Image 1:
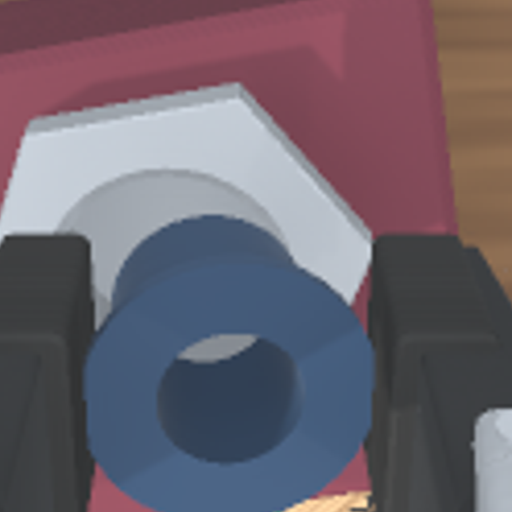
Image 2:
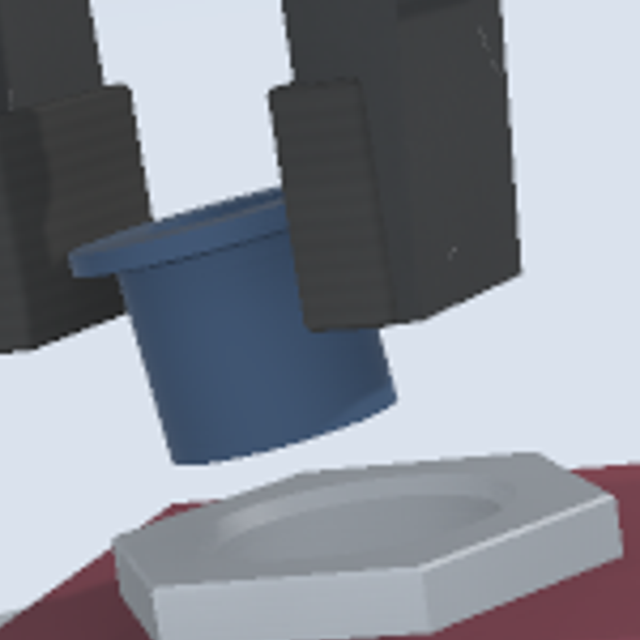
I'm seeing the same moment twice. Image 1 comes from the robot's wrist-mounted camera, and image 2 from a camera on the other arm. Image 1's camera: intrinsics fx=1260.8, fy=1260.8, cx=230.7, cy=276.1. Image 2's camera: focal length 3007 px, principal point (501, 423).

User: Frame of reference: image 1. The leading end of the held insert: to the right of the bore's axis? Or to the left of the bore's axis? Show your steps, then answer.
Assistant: Leading end at (208, 304), bore at (169, 286)
Gap along the axis ≈ 8.6 mm
Pushed straight in, it lands at (209, 269)
Its miss has a component of 38.5 px right
Scale that way ≈ 8.76 px/mm
Offset = 38.5 / 8.76 = 4.4 mm
Final answer: Right
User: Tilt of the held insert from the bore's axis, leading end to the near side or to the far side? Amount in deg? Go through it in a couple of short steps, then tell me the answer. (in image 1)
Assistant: Leading end at (208, 304)
20 mm back along its center line: (230, 399)
If it were straight, that would be at (204, 403)
The difference has a component of 5.2 px to the near side
At about 9.12 px/mm, that's 5.2 / 9.12 = 0.6 mm
Its tail end leans asin(0.6 / 20) = 2° that way, so its leading end points to the far side
Final answer: Far side, 2°
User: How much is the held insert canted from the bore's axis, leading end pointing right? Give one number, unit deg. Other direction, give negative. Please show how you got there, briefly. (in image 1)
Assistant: Leading end at (208, 304)
20 mm back along its center line: (230, 399)
If it were straight, that would be at (204, 403)
The difference has a component of 25.9 px right
At about 10.69 px/mm, that's 25.9 / 10.69 = 2.4 mm
Its tail end leans asin(2.4 / 20) = 7° that way, so its leading end points left
Final answer: -7
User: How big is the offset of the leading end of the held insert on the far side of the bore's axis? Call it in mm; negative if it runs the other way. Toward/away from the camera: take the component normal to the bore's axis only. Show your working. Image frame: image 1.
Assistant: Image 1: leading end at (208, 304), bore at (169, 286)
Image 2: leading end at (285, 429), bore at (356, 515)
Let g be the gap along the axis, d the offset away from image 1's camera, and s the offset to the right in image 1
s ≈ 4.4 mm
In image 1 it looks 1.5 mm out along the axis: 0.45 g + 0.89 d - 0.03 s = 1.5
In image 2 it looks 8.5 mm out along the axis: 0.98 g + 0.18 d + 0.12 s = 8.5
Solving: g = 8.6 mm, d = -2.5 mm
Final answer: -2.5
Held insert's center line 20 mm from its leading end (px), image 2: (222, 212)
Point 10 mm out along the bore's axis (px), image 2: (339, 406)
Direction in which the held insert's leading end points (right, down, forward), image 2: [0.26, 0.95, 0.16]
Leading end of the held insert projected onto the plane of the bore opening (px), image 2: (300, 523)
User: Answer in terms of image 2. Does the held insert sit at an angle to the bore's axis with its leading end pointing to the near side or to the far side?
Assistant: Near side
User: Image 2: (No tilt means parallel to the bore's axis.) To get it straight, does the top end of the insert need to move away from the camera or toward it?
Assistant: Toward
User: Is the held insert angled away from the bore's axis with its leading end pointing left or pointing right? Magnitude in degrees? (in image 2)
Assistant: Right, 7°
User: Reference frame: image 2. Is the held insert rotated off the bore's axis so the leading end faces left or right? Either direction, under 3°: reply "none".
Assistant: Right
